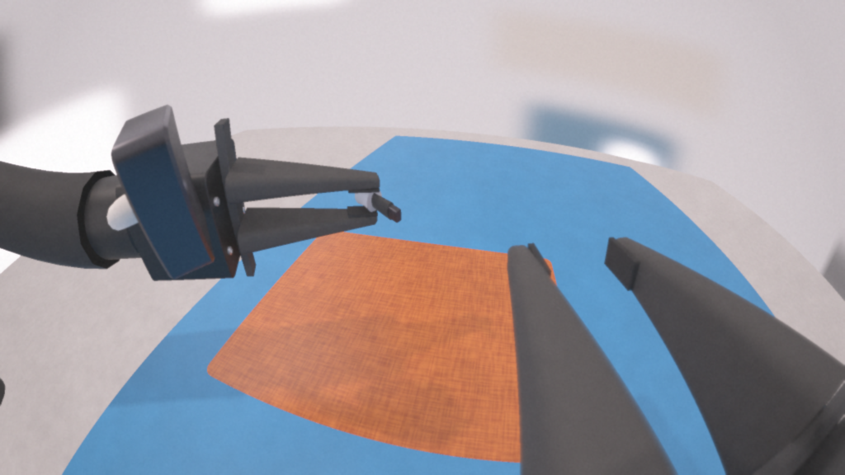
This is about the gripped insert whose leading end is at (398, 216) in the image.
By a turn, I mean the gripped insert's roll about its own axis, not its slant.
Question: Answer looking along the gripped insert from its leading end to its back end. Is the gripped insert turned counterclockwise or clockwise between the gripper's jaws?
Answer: Counterclockwise
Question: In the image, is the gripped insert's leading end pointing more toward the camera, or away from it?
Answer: Toward
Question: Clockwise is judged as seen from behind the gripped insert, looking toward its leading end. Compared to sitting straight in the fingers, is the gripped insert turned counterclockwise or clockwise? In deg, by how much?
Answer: Clockwise, 11°
